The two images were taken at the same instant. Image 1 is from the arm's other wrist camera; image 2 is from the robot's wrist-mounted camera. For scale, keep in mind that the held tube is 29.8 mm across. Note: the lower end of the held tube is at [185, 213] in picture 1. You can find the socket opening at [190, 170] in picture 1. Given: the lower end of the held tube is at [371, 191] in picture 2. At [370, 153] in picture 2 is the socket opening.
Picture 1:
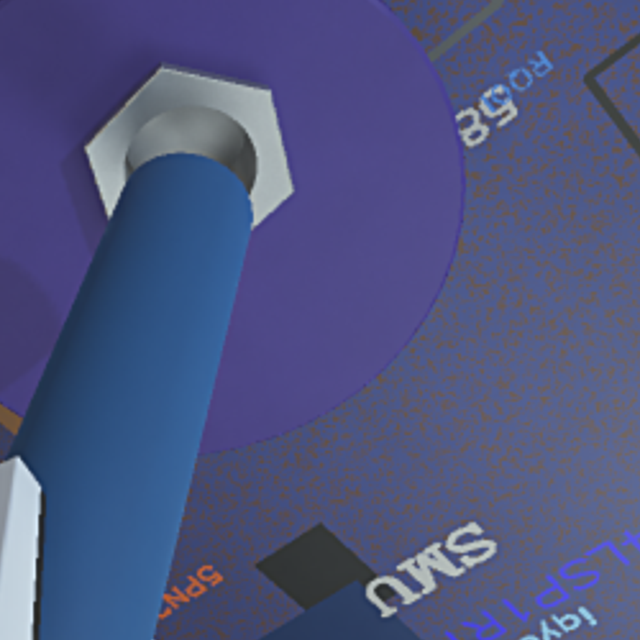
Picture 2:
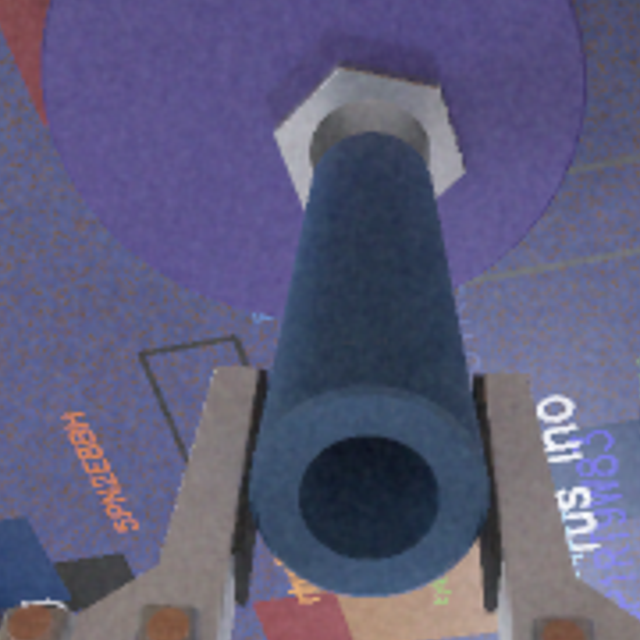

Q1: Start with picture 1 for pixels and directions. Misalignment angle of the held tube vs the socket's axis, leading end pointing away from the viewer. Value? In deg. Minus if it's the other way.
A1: -4.3

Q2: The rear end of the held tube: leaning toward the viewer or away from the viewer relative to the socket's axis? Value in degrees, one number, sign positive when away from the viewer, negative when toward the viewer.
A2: 4.3

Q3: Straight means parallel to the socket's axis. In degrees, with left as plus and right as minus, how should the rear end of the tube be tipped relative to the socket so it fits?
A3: -14.2°

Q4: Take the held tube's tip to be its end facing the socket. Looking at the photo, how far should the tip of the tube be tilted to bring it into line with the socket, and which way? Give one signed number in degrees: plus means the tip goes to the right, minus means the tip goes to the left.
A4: -14.2°

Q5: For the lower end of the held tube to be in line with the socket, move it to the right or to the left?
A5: right

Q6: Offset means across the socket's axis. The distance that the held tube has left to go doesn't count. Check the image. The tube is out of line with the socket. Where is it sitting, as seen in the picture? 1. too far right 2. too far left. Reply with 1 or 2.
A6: 2

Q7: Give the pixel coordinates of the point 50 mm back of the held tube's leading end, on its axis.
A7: [139, 350]

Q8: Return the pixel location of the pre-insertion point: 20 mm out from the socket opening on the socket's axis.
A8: [196, 204]

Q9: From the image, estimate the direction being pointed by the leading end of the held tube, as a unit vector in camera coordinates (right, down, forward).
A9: [0.26, -0.61, 0.75]

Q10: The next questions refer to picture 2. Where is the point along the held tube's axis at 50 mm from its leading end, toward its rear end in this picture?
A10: [371, 263]

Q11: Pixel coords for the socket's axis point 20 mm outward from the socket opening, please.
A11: [368, 193]

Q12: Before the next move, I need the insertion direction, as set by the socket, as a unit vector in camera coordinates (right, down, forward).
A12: [0.03, -0.51, 0.86]

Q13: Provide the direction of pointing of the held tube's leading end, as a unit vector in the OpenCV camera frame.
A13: [0.02, -0.27, 0.96]

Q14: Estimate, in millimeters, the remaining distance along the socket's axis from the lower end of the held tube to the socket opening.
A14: 23.4 mm

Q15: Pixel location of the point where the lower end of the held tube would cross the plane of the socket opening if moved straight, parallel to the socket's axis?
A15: [373, 145]

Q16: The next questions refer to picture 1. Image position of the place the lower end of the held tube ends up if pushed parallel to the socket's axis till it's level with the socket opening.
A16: [179, 172]

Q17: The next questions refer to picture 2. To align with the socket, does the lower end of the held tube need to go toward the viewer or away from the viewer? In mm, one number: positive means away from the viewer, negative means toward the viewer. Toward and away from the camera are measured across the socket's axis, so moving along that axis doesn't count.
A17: 2.6

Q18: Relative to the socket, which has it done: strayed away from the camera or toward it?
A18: toward
